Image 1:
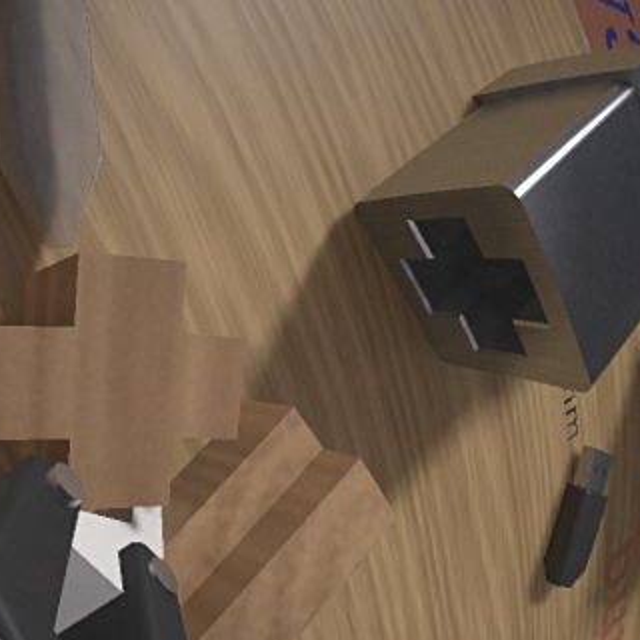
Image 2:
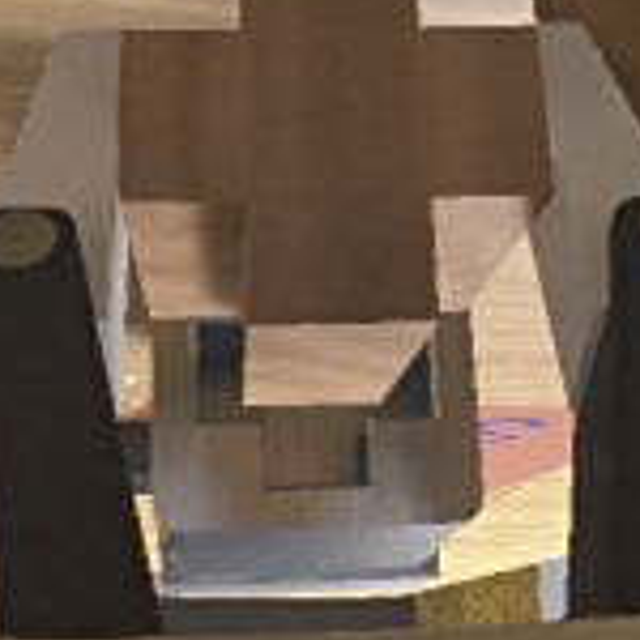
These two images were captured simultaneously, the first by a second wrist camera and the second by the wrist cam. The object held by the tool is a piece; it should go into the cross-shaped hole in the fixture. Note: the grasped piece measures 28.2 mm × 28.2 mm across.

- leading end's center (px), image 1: (318, 469)
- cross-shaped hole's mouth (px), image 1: (471, 289)
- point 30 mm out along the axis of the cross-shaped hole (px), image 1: (367, 394)
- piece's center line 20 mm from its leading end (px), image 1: (234, 563)
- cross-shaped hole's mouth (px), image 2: (314, 367)
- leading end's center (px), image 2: (307, 249)
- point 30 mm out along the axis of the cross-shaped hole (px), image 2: (330, 293)
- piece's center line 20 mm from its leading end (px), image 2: (320, 183)
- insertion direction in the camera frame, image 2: [-0.02, 0.41, 0.91]
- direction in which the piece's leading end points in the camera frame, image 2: [-0.02, 0.34, 0.94]
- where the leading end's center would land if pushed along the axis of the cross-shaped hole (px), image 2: (288, 370)
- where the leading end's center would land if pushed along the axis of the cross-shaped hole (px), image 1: (479, 304)
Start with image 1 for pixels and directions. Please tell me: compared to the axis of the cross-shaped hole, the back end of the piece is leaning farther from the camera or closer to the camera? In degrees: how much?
4° closer
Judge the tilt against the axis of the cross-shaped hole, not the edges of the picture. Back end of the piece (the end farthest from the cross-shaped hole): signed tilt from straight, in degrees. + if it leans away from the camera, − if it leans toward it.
-4°
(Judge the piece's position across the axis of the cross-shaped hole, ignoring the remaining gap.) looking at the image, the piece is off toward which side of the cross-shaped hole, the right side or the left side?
the right side
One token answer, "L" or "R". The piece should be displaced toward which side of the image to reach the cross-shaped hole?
L
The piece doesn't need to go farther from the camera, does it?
No, it doesn't.
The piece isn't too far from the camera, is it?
Yes, it is.
